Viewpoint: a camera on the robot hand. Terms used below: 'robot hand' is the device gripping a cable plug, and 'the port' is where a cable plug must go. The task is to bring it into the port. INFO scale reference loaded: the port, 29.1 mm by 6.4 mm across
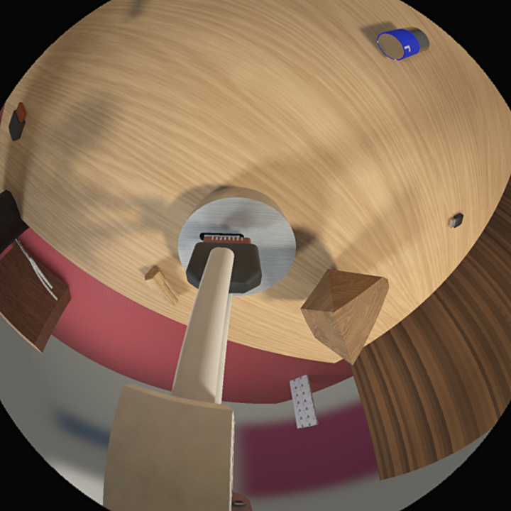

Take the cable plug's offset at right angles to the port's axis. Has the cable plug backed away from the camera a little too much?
No
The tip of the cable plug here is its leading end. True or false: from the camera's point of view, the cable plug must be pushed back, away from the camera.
True
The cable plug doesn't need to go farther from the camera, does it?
Yes, it does.
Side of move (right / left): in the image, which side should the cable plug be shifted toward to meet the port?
Left
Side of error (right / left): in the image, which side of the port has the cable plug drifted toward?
Right
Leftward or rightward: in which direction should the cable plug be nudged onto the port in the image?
Leftward
